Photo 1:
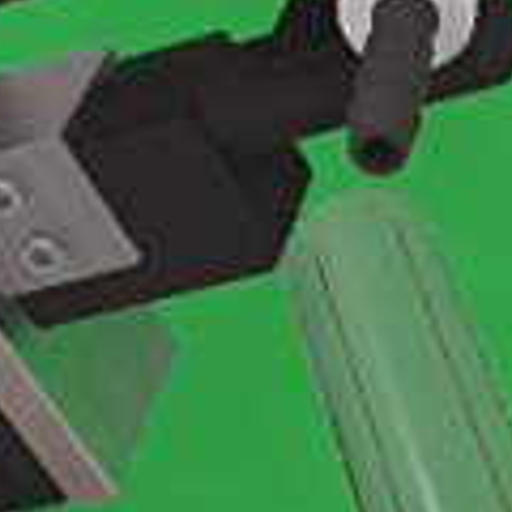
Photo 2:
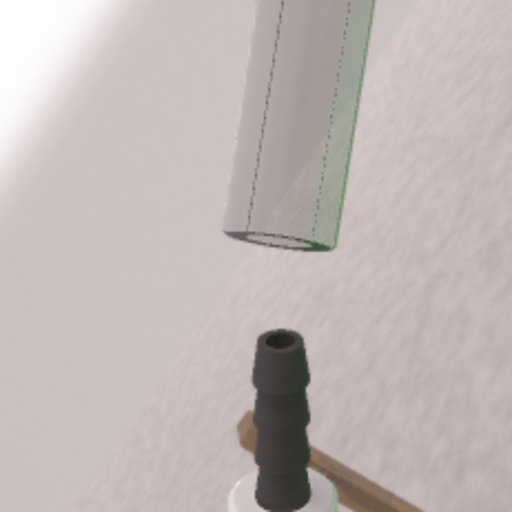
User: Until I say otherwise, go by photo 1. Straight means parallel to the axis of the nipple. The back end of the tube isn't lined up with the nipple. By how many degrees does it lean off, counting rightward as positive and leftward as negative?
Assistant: +20.0°
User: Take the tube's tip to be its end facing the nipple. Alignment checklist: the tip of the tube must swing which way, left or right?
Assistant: right
